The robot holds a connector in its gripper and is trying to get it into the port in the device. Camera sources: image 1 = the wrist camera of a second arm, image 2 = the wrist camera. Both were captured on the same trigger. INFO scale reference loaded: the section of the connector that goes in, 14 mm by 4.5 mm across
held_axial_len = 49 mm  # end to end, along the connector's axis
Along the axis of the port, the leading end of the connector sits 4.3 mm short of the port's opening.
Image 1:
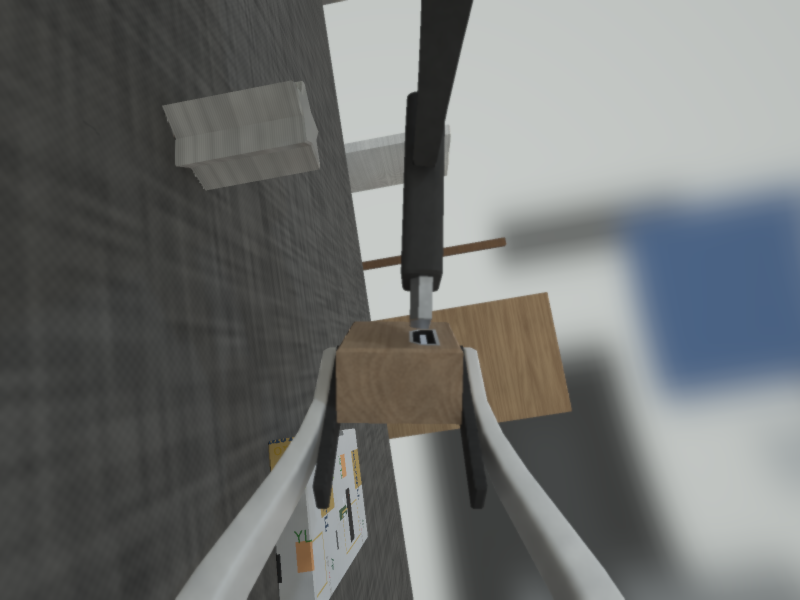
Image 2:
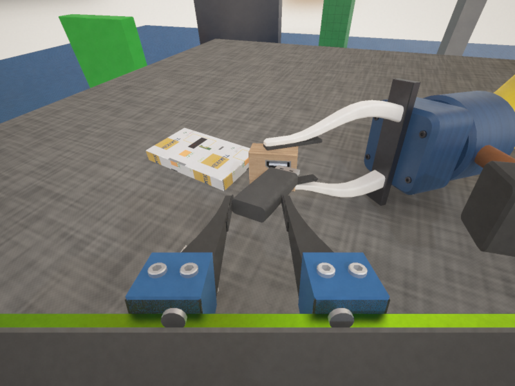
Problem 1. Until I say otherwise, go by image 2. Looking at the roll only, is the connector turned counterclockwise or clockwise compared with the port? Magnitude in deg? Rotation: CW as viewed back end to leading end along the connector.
Clockwise, 1°

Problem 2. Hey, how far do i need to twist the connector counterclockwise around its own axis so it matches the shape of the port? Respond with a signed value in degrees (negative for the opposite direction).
1

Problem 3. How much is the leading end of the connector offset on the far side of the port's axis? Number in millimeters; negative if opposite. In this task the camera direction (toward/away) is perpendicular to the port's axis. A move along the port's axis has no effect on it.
0

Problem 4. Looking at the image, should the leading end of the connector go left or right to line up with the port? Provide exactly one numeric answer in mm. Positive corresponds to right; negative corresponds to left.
-7

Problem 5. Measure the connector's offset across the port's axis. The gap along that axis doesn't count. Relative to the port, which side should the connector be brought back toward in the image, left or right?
Left
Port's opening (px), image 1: [423, 336]
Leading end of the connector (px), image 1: [420, 324]
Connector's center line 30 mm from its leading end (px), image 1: [423, 193]
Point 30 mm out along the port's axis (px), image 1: [425, 203]
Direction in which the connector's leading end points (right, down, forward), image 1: [-0.03, 0.98, -0.20]
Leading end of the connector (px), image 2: [288, 170]
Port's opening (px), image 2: [277, 165]
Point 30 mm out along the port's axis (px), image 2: [272, 189]
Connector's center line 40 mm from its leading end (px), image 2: [257, 201]
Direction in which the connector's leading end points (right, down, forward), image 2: [0.48, -0.44, 0.76]
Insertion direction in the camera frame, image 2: [0.16, -0.51, 0.84]
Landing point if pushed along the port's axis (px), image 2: [289, 167]
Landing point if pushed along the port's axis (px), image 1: [419, 344]
